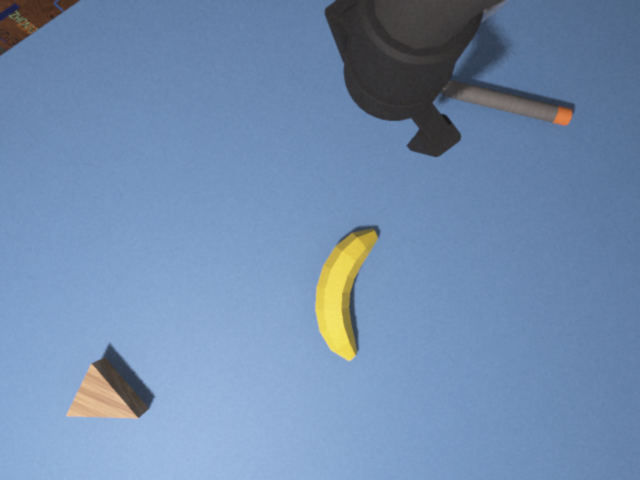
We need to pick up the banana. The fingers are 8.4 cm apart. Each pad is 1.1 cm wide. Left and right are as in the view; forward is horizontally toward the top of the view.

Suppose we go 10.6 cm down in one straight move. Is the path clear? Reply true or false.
false
